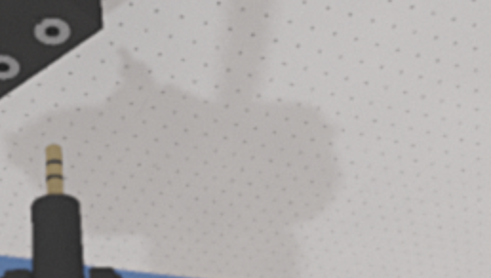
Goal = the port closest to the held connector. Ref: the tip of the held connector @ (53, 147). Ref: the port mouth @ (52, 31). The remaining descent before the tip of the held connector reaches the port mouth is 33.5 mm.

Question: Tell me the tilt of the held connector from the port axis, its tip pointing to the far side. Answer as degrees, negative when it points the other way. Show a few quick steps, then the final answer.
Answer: If it were straight, the held connector would be seen about 53° from end-on
It's seen about 55° from end-on
Its back end leans 55 - 53 = 2° to the far side, so its tip points to the near side
So: -2
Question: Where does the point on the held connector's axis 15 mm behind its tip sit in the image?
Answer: (55, 210)
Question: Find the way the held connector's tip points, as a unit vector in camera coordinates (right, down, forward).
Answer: [-0.08, -0.82, 0.57]
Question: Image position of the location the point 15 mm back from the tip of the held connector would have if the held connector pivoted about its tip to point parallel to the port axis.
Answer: (54, 209)
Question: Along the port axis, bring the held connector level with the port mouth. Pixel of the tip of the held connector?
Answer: (52, 34)
